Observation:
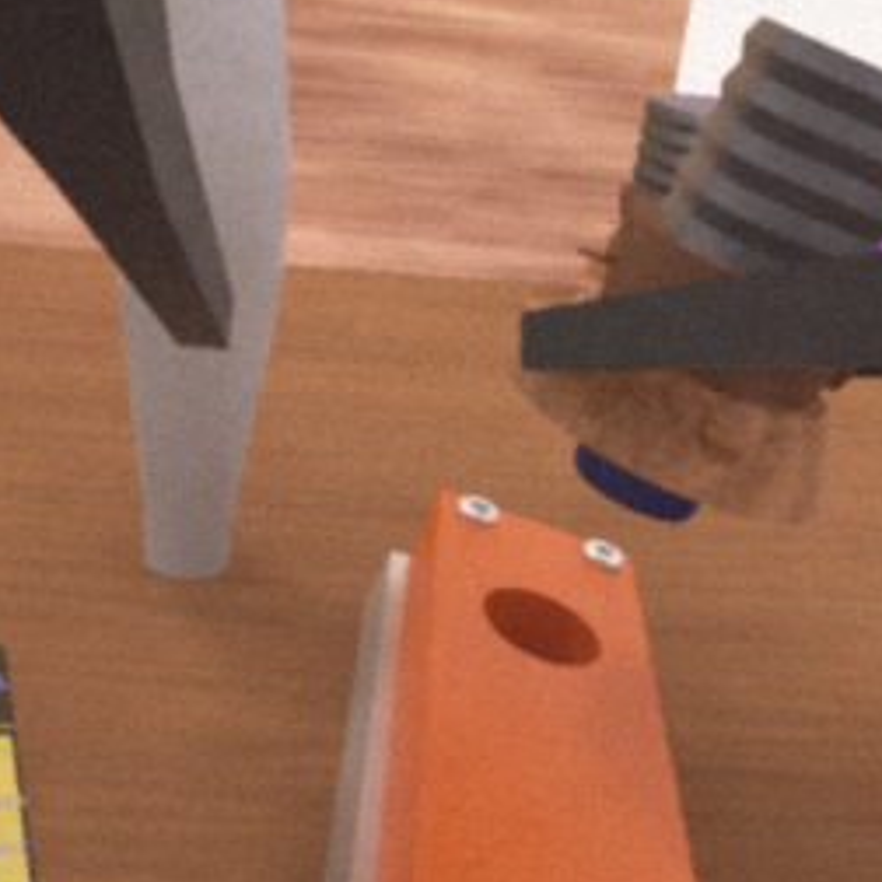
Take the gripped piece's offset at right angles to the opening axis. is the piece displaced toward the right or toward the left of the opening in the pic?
toward the right

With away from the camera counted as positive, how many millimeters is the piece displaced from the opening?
-4 mm

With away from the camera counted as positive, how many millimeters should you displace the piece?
4 mm

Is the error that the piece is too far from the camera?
No

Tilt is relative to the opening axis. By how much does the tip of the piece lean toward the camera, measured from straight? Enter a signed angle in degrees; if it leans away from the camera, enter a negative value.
2°

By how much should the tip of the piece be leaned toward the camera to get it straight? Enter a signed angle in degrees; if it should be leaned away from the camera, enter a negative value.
-2°
